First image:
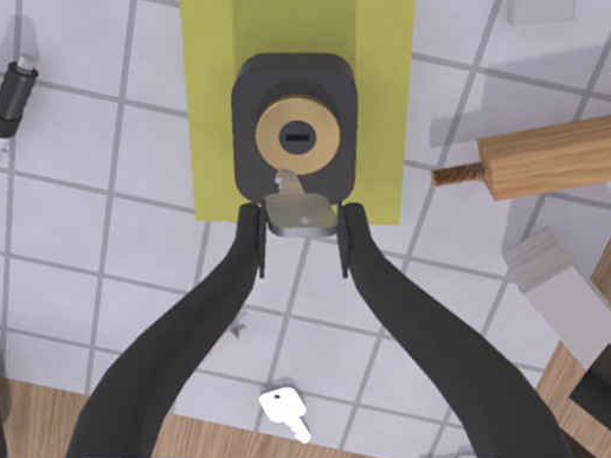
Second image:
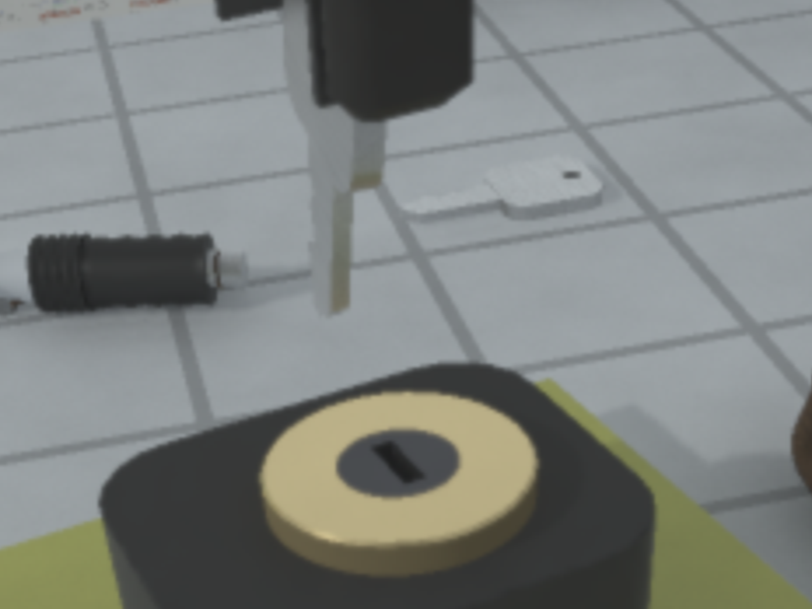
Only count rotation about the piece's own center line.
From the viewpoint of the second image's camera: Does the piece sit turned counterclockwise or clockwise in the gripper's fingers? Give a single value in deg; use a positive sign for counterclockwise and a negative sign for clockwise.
-6
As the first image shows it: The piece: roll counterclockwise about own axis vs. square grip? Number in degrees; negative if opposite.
-6
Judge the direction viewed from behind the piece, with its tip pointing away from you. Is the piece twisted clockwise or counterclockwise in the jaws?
Clockwise
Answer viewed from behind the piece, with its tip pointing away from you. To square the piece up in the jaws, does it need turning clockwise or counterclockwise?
Counterclockwise
